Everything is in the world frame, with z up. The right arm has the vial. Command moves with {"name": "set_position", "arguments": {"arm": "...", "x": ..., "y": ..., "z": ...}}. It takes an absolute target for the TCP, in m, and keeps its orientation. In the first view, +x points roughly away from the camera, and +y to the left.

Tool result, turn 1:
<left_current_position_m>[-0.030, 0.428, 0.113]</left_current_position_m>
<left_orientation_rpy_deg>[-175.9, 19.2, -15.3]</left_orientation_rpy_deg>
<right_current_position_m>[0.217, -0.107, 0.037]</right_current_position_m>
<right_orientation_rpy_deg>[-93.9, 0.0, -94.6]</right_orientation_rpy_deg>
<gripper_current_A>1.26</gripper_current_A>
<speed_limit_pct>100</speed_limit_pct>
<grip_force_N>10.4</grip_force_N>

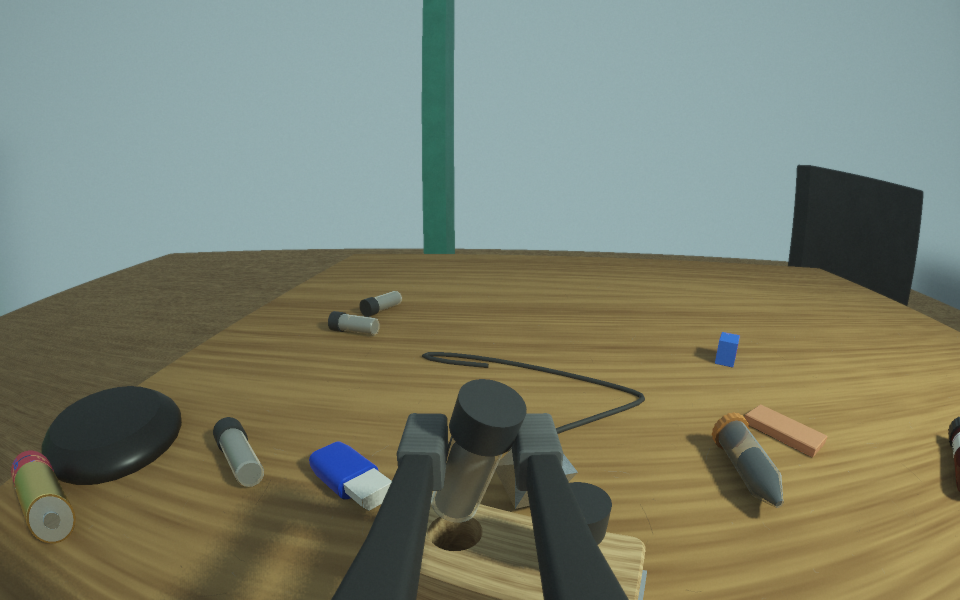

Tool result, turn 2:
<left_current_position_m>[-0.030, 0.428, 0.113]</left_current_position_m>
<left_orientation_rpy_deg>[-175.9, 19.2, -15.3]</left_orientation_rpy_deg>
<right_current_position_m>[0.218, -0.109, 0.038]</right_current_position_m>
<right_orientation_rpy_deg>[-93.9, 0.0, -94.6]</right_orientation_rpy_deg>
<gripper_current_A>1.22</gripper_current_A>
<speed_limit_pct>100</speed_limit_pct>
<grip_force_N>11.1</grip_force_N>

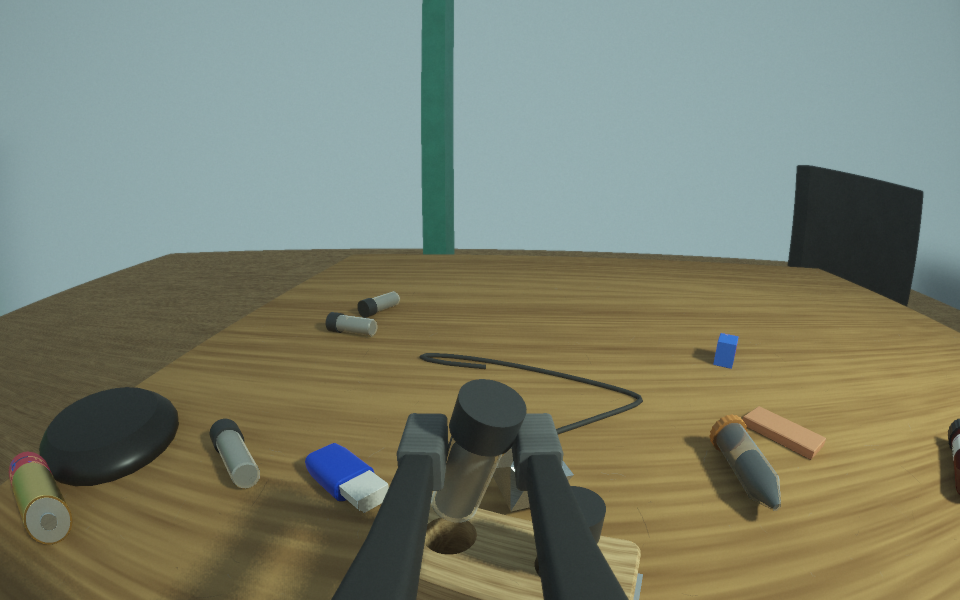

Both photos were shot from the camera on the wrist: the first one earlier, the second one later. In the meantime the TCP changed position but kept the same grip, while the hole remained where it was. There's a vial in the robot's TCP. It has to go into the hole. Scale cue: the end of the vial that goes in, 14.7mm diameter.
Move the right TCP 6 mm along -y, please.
{"name": "set_position", "arguments": {"arm": "right", "x": 0.218, "y": -0.115, "z": 0.038}}
